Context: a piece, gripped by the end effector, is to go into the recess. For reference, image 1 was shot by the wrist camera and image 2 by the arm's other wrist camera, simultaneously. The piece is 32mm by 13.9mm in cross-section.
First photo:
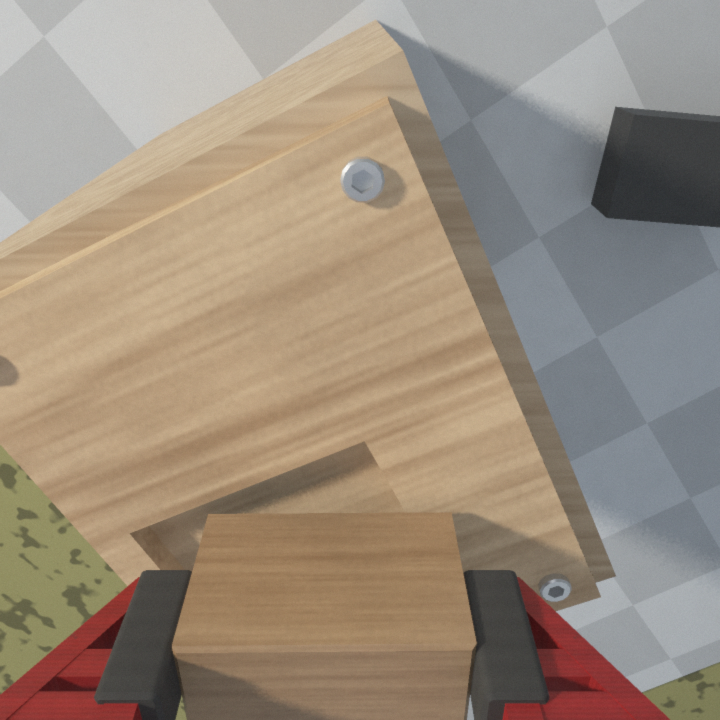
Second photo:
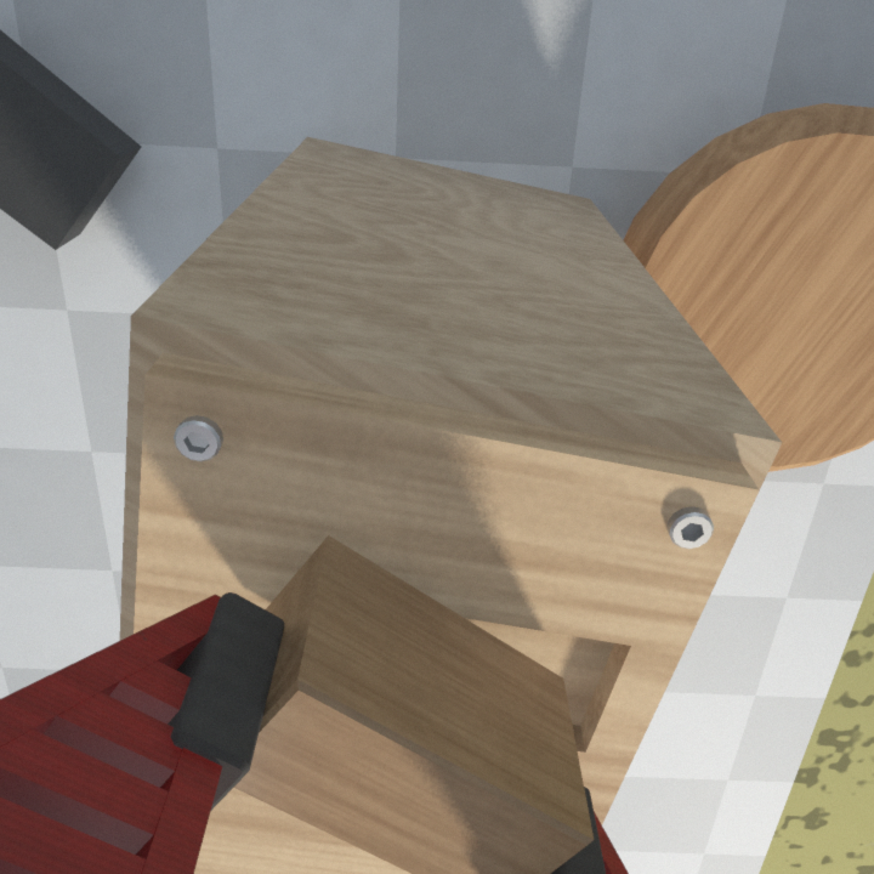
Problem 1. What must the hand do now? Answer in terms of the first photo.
Turn the piece 26 deg counterclockwise, as seen from its back end. Shift the piece 7.9 mm left. Then slide it straight in.
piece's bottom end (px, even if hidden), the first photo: [331, 549]
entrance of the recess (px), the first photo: [274, 534]
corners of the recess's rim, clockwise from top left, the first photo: [129, 533], [364, 441], [419, 536], [198, 614]
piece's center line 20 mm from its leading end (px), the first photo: [326, 681]
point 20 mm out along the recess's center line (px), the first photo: [254, 662]
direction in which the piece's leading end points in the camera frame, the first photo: [-0.01, -0.48, 0.88]
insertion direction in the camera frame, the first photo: [0.00, -0.48, 0.88]
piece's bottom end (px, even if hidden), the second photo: [413, 646]
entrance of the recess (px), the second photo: [460, 678]
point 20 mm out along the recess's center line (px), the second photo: [465, 834]
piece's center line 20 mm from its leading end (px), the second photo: [407, 801]
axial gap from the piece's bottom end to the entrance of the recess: 1.2 mm
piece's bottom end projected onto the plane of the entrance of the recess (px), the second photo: [413, 638]
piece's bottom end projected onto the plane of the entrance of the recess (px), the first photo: [331, 542]
